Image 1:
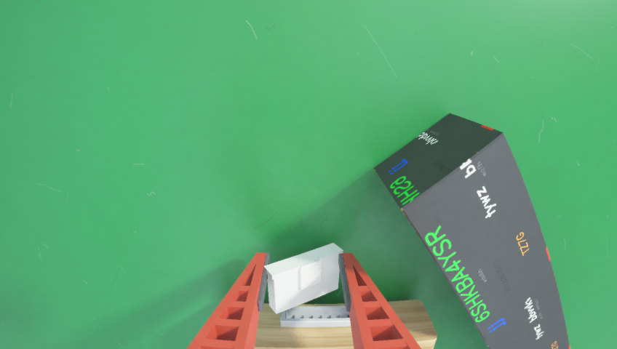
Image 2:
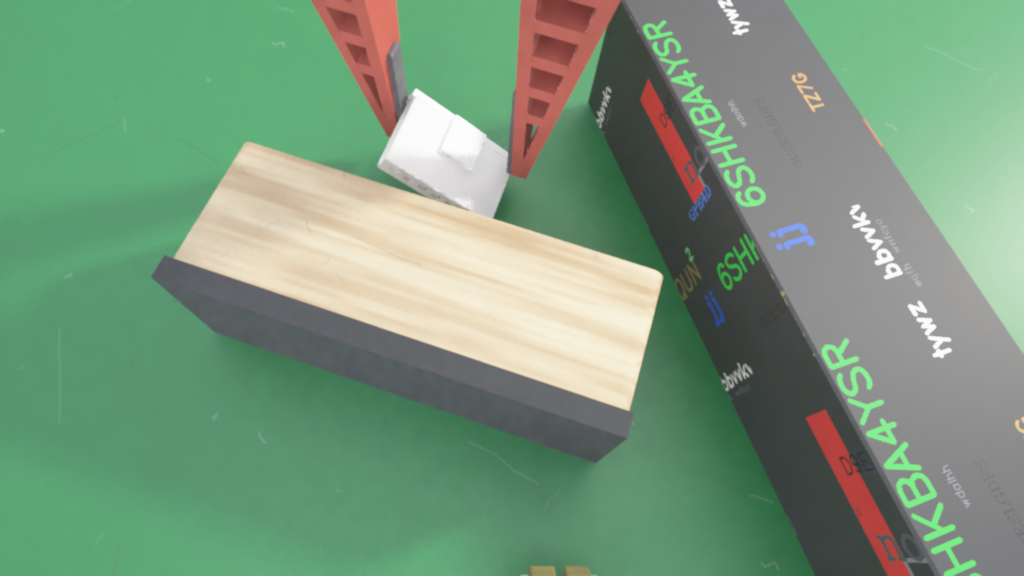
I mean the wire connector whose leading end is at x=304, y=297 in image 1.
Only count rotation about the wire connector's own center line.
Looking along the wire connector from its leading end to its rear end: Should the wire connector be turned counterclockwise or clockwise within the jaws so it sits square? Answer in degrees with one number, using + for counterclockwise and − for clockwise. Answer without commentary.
32
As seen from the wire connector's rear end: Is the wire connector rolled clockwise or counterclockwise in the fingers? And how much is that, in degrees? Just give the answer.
Counterclockwise, 32°
